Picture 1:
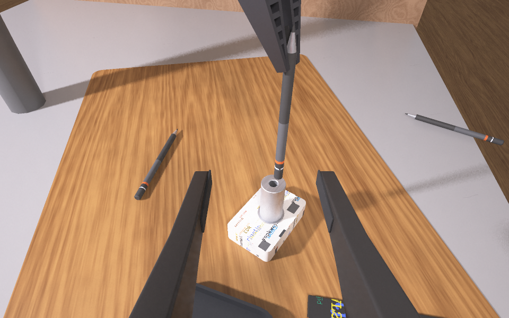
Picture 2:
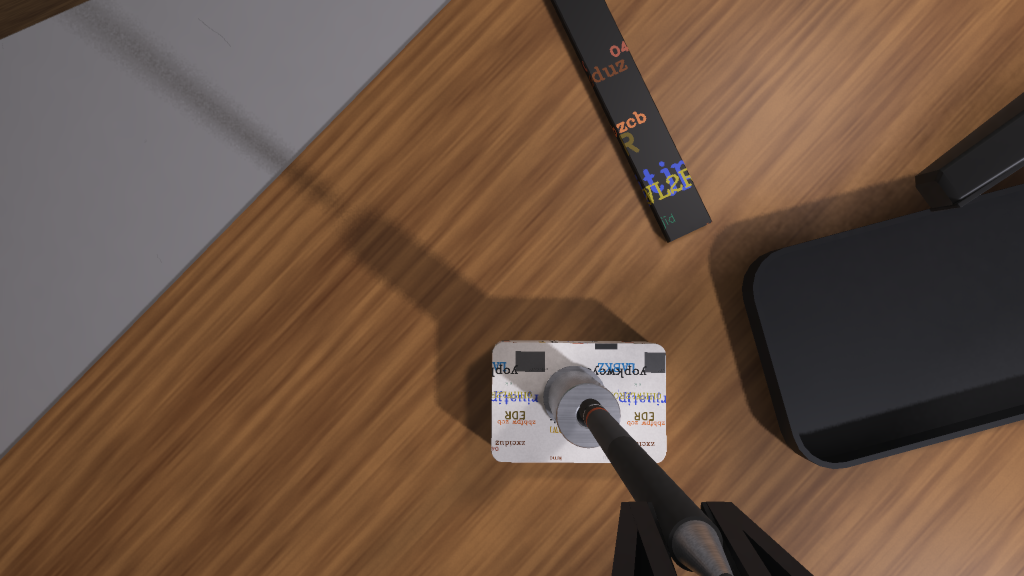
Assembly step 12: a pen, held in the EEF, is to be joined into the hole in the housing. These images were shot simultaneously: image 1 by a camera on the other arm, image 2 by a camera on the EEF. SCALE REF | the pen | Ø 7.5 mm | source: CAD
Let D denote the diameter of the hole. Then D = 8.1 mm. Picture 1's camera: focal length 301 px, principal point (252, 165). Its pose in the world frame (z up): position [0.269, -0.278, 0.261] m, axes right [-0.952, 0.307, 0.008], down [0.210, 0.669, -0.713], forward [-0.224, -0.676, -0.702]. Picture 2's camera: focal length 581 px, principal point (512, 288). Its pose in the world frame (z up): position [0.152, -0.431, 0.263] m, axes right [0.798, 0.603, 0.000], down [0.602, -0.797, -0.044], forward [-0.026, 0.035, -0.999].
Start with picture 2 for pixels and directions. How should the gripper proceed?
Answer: Move the pen 0.7 mm right and 3.6 mm down in the image. Then guide it straight in.
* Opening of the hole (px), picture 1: (273, 183)
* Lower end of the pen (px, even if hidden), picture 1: (278, 177)
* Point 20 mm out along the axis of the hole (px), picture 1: (274, 167)
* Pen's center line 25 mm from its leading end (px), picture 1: (280, 155)
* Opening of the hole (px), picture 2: (588, 415)
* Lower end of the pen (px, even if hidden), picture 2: (590, 409)
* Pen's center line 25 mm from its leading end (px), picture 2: (601, 424)
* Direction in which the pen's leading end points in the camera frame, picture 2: [0.00, 0.04, 1.00]
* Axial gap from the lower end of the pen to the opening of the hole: 9.5 mm
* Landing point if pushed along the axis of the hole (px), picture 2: (586, 405)
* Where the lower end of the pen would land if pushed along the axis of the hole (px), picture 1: (277, 184)
